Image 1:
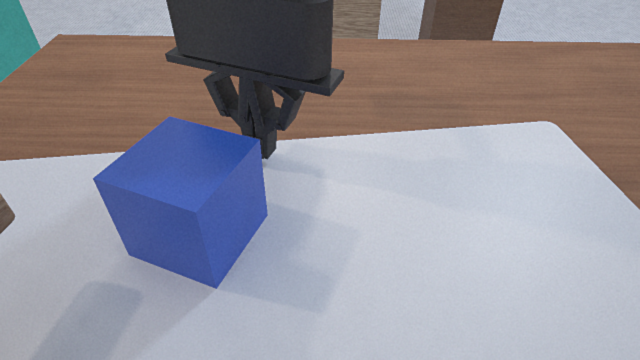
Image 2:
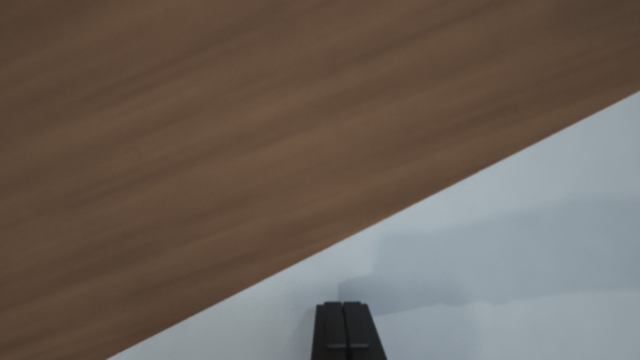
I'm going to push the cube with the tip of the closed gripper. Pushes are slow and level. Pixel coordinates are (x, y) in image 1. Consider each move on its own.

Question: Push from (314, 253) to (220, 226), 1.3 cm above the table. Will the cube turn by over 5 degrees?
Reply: No.

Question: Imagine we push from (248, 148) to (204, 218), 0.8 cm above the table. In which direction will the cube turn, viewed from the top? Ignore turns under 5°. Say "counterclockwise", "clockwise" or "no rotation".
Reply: no rotation

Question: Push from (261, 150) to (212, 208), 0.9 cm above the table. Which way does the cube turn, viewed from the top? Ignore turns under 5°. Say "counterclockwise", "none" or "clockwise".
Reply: none

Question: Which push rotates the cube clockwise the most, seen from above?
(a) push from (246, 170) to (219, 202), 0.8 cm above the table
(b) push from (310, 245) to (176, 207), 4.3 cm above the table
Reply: (b)

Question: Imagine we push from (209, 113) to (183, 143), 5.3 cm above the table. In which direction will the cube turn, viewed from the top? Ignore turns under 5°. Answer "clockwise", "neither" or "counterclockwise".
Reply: counterclockwise

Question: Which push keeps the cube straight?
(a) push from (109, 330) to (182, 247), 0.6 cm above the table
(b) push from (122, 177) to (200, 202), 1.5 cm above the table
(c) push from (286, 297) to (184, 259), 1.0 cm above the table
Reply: (a)
